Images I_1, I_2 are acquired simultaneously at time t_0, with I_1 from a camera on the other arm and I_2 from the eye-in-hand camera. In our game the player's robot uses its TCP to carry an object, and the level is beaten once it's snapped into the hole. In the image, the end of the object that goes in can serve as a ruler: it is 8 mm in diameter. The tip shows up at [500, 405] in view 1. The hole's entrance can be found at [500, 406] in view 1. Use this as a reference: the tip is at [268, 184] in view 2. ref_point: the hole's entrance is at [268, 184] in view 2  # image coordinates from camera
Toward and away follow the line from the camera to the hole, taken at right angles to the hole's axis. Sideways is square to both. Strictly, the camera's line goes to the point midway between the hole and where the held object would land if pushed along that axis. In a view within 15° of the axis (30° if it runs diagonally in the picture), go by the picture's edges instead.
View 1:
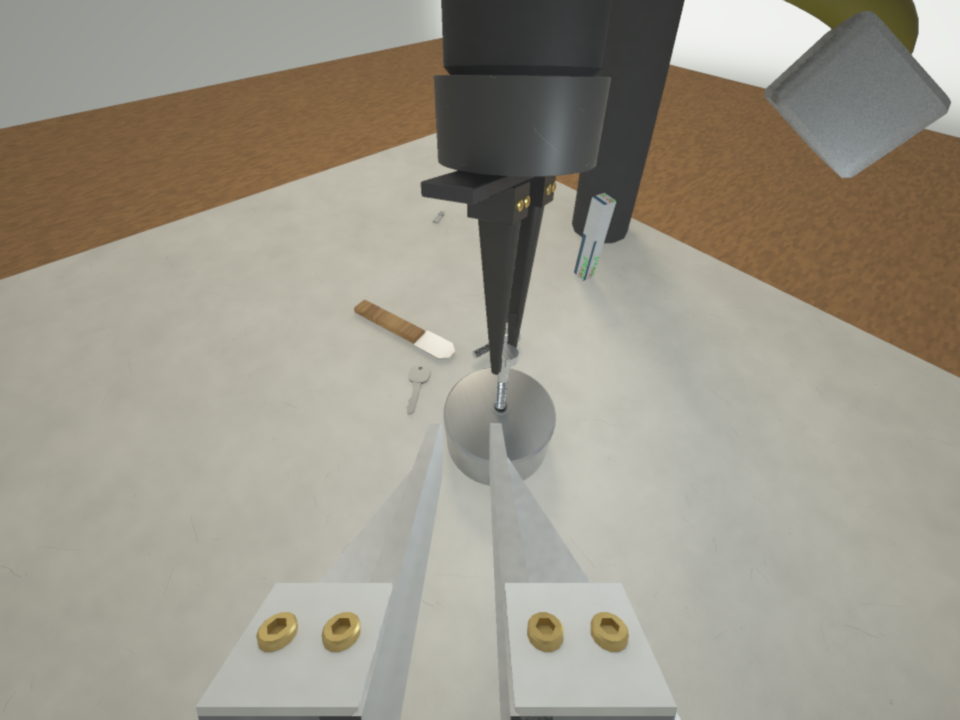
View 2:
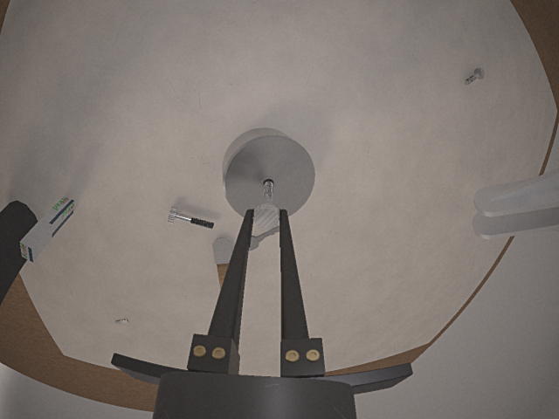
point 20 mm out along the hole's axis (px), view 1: [501, 392]
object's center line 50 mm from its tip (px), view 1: [505, 352]
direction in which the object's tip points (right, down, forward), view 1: [-0.03, 0.80, 0.60]
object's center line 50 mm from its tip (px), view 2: [266, 218]
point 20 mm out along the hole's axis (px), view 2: [273, 193]
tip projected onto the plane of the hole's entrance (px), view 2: [268, 184]
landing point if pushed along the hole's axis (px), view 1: [500, 406]
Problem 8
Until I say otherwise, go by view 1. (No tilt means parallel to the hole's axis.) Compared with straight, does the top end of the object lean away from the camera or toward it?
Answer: away
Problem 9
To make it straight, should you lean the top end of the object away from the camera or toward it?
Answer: toward
